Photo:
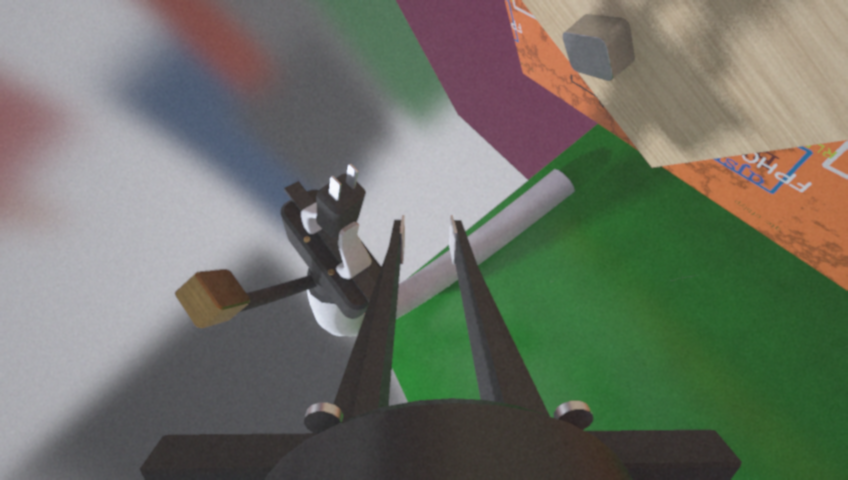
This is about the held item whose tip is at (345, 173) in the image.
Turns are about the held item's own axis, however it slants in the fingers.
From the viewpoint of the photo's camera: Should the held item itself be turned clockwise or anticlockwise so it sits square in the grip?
Clockwise

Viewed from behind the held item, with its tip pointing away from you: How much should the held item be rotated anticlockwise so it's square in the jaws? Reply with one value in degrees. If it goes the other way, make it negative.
8.4

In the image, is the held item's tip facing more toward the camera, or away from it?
Toward

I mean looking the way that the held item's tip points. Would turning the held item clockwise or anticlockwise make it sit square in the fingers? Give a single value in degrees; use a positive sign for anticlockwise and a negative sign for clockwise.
8.4
